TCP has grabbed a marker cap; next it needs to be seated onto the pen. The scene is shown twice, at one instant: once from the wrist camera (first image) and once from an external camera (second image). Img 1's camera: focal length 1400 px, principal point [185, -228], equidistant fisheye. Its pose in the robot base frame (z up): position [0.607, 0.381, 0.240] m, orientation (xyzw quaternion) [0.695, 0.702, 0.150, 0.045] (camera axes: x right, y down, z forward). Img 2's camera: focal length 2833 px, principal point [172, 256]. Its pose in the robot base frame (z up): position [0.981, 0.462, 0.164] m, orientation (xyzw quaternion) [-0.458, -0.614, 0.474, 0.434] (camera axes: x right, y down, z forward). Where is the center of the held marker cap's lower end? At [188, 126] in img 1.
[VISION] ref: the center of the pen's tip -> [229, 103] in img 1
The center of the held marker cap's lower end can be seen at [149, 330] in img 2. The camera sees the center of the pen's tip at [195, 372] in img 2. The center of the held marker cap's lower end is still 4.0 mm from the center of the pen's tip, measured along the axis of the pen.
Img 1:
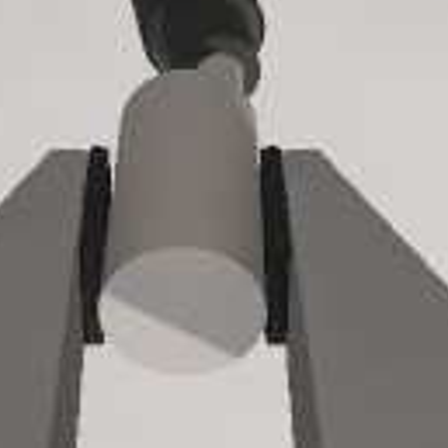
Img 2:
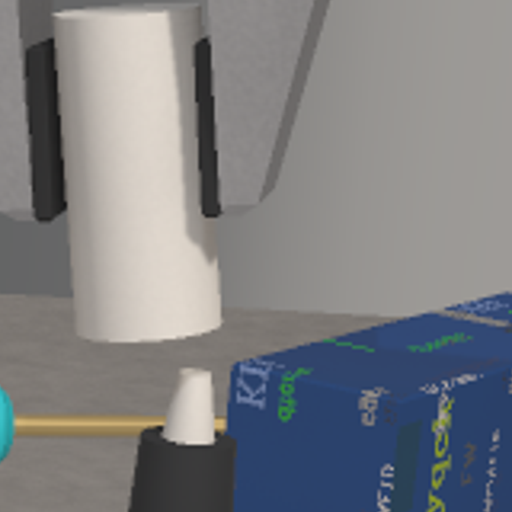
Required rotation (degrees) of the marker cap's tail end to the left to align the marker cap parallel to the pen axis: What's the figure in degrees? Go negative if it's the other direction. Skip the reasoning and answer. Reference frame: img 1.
-9
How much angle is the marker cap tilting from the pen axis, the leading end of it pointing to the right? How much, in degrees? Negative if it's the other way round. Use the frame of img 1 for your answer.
9
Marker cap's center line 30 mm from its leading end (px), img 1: [183, 285]
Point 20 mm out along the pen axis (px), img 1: [262, 195]
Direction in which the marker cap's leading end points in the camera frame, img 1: [0.02, -0.29, 0.96]
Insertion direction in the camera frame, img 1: [-0.15, -0.27, 0.95]
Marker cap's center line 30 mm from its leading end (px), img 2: [129, 51]
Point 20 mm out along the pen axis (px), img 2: [213, 189]
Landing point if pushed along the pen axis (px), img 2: [145, 366]
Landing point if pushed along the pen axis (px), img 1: [183, 109]
